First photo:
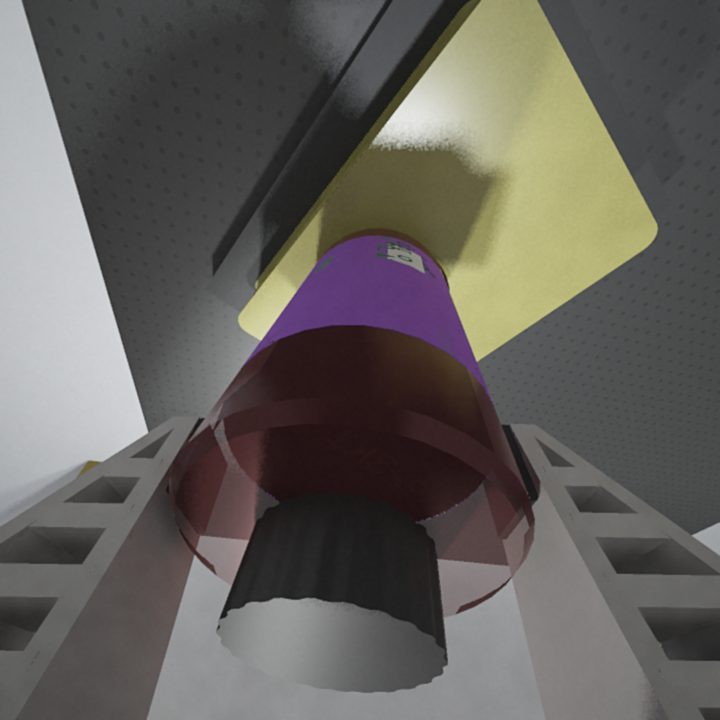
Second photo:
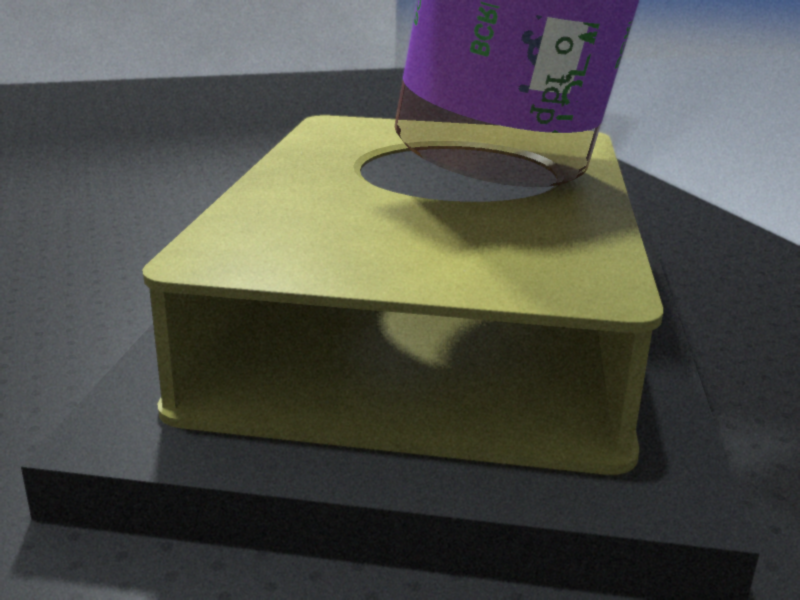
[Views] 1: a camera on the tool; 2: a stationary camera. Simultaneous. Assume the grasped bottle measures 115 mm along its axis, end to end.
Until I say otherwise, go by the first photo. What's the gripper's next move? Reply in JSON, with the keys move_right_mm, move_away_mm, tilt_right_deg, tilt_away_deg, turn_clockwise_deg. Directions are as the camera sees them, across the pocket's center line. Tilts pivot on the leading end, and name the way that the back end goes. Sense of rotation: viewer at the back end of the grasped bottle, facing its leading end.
{"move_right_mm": 3.6, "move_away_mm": 8.3, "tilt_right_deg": 4, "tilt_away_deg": 9, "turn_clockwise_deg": 0}
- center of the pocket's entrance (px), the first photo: (386, 305)
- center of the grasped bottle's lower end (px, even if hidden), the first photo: (376, 297)
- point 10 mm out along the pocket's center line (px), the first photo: (387, 318)
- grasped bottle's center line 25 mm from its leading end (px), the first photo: (373, 323)
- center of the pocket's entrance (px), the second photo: (458, 167)
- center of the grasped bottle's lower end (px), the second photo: (489, 149)
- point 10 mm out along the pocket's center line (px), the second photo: (460, 133)
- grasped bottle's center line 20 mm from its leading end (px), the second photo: (506, 78)
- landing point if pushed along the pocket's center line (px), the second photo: (487, 172)
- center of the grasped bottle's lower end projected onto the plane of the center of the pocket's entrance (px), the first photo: (376, 289)

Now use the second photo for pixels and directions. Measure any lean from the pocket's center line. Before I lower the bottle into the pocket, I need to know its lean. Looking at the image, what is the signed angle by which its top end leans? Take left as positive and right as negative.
-9°

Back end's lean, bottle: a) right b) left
a

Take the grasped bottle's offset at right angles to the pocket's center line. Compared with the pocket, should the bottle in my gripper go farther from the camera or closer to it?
It should go farther from the camera.

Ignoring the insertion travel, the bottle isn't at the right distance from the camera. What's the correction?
Move it farther from the camera.
